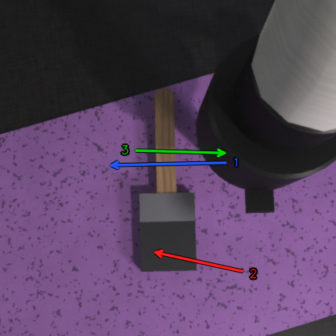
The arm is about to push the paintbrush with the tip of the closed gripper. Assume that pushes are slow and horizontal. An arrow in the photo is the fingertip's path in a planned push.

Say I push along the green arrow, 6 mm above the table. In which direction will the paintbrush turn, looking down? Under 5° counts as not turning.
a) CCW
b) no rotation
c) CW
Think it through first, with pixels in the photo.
The push goes from (136, 150) to (224, 153).
In the photo, it goes mostly right.
The center of mass is at (166, 198).
The push's line passes above the center of mass.
Pushing right, above the center of mass, turns it clockwise.
Answer: c
